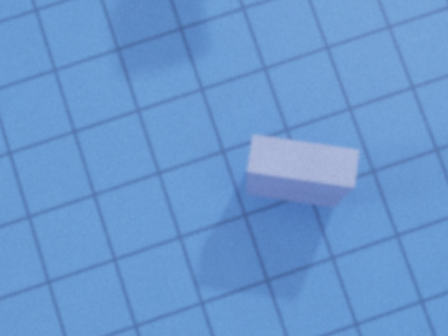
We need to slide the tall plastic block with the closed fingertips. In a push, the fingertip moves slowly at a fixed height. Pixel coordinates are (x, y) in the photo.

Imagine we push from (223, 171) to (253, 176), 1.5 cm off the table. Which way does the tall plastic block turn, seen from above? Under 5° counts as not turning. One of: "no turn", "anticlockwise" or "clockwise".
no turn

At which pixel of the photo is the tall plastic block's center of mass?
(297, 174)

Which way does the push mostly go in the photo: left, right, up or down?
right
